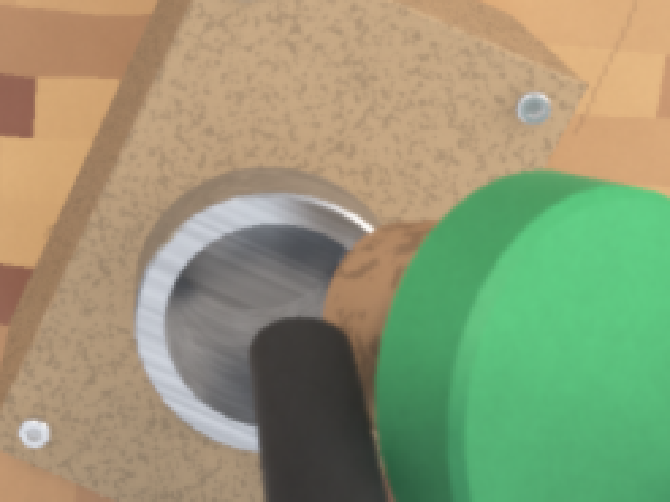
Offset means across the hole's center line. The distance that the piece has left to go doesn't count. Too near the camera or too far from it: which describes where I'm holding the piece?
Too near the camera.
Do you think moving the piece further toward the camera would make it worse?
Yes
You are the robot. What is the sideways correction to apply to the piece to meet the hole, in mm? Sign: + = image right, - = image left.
-14.8 mm
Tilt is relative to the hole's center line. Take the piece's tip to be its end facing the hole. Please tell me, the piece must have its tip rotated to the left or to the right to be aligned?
To the right.
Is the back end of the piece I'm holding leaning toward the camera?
Yes.
